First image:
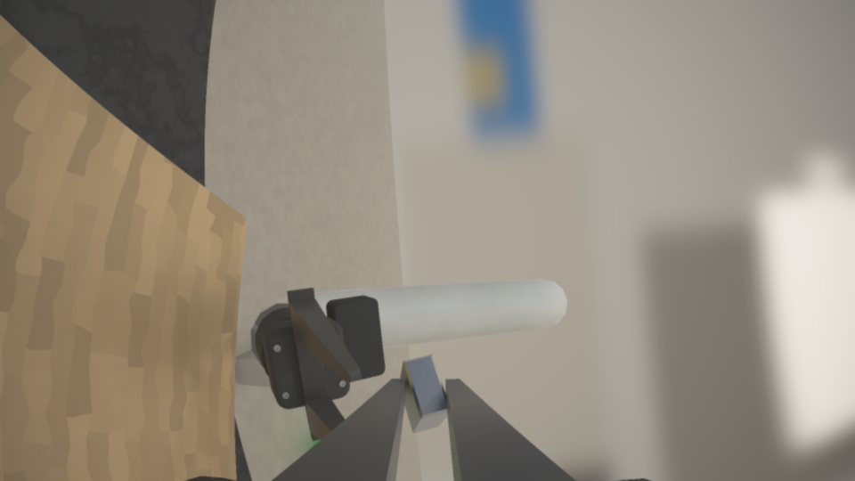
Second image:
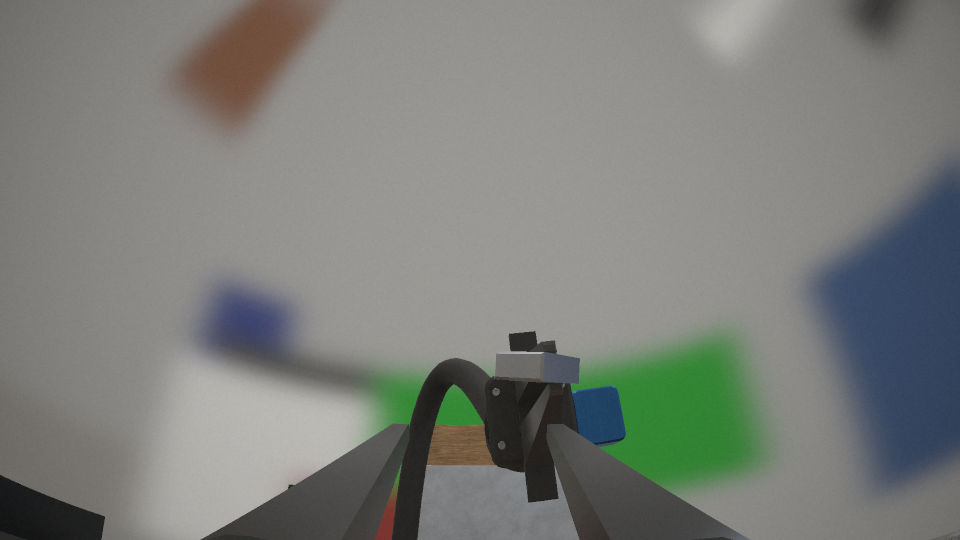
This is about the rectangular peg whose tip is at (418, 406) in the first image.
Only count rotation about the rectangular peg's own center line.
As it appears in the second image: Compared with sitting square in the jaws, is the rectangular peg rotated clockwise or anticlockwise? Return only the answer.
clockwise
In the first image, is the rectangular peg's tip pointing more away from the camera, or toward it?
away
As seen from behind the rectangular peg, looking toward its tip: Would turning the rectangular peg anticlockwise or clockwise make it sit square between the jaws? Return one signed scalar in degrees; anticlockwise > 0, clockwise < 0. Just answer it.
-17
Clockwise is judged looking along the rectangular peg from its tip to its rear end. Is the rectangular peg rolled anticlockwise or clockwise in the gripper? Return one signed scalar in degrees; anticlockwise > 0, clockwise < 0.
-17
